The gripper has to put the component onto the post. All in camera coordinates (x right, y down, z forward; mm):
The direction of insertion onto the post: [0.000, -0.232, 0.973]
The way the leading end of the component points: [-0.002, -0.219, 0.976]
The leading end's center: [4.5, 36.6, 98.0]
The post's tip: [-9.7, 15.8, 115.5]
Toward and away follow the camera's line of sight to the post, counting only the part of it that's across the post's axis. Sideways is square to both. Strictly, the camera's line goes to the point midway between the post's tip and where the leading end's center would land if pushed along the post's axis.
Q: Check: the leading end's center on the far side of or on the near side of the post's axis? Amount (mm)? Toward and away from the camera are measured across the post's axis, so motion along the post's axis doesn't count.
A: far side, 15 mm
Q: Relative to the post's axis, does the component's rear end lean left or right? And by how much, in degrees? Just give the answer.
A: 0 deg
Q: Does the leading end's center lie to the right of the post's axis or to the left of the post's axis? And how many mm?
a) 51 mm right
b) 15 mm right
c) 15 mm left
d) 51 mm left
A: b
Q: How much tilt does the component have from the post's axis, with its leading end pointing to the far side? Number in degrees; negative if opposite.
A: 1
